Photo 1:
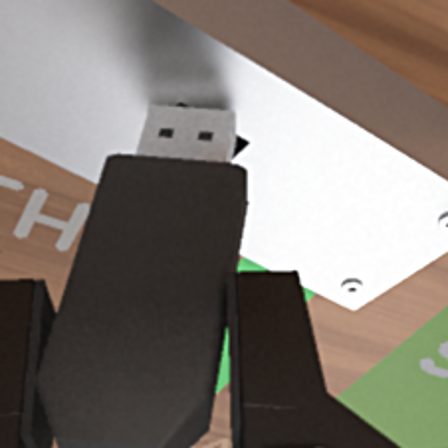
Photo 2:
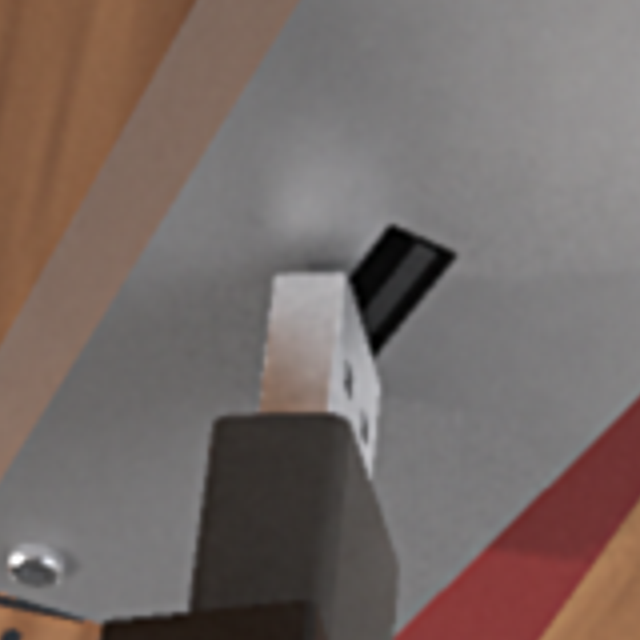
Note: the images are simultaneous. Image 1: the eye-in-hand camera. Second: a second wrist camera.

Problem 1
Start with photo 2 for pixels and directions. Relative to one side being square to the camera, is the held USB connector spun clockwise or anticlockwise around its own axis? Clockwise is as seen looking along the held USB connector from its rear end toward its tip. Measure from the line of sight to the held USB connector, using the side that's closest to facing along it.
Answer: anticlockwise
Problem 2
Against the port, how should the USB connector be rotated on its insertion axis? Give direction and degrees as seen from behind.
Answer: Clockwise 38°
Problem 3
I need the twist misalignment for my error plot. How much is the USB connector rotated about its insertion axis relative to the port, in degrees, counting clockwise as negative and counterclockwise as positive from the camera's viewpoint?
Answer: 38°
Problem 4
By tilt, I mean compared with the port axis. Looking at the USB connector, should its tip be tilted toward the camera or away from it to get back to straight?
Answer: away
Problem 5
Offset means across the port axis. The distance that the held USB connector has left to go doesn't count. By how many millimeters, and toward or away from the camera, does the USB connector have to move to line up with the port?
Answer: 2 mm toward the camera.
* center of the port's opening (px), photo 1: (206, 132)
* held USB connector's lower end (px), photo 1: (193, 119)
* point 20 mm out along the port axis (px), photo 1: (198, 243)
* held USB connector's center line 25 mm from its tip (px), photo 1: (160, 253)
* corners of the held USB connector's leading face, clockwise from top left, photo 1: (149, 103), (236, 110), (237, 135), (152, 128)
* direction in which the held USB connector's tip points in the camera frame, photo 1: [0.12, -0.78, 0.61]
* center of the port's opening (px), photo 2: (376, 299)
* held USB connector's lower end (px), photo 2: (329, 331)
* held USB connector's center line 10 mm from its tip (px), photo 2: (315, 465)
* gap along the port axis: 1 mm
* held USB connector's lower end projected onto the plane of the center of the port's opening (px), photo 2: (330, 321)
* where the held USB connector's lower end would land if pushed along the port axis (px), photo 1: (194, 115)
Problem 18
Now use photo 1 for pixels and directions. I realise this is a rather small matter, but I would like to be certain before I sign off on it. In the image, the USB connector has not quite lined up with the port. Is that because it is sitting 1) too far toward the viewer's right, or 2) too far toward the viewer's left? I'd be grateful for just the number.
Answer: 2
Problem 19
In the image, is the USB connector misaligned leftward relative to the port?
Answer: Yes
